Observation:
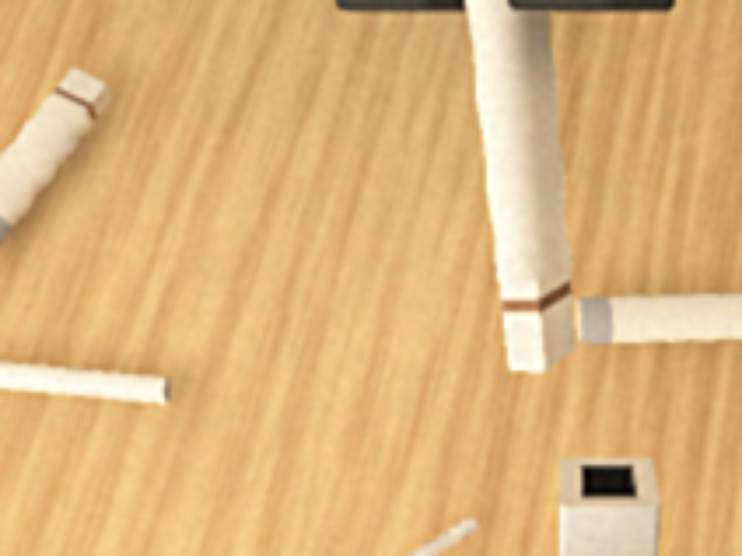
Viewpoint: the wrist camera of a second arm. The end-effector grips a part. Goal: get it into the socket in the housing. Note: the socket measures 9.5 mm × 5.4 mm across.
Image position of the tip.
x=543, y=360

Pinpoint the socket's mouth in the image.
x=608, y=481

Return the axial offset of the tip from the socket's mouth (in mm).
13.1 mm

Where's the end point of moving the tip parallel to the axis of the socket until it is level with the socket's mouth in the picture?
x=544, y=472

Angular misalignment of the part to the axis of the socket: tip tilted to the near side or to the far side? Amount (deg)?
far side, 1 deg

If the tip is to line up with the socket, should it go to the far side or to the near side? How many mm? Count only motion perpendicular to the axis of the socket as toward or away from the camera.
near side, 2.5 mm

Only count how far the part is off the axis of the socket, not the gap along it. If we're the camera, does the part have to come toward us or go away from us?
toward us

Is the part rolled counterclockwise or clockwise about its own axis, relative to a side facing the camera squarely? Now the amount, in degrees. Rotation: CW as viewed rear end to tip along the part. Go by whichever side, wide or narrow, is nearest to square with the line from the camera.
clockwise, 26 deg

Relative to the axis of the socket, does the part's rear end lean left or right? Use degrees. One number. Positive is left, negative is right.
5

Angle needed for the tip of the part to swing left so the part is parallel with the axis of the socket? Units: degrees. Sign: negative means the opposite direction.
5

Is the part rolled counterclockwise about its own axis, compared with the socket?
no
